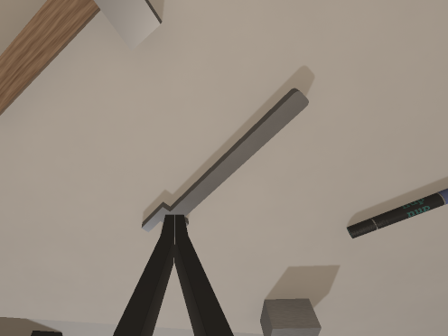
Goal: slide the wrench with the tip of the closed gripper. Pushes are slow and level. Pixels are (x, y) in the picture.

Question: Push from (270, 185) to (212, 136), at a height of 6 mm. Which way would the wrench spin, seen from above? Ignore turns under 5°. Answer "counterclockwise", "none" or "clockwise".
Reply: counterclockwise
